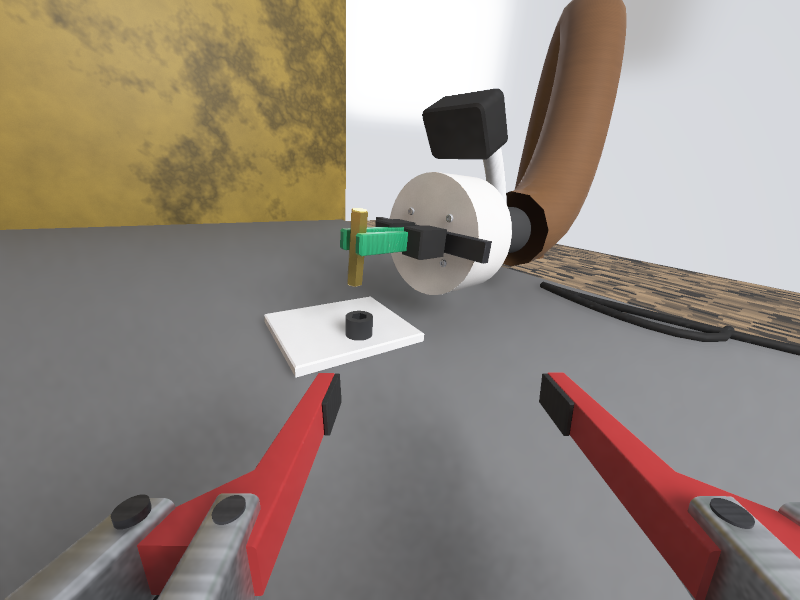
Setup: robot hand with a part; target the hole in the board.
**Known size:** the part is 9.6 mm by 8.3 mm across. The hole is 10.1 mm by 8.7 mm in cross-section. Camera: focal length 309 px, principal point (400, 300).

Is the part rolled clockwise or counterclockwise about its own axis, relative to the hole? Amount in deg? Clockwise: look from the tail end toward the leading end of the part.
Hard to tell from this view: probably between 14° clockwise and 15° counterclockwise. I'd look again from closer, or from another side.
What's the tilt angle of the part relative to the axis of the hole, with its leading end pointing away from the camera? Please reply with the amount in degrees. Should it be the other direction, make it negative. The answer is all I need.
6
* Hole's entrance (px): (359, 316)
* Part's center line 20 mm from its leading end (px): (356, 251)
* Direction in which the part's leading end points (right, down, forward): [-0.13, 0.88, 0.46]
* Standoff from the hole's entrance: 21.8 mm
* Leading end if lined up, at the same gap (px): (360, 283)
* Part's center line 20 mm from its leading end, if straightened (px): (354, 250)
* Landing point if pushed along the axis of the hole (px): (353, 317)
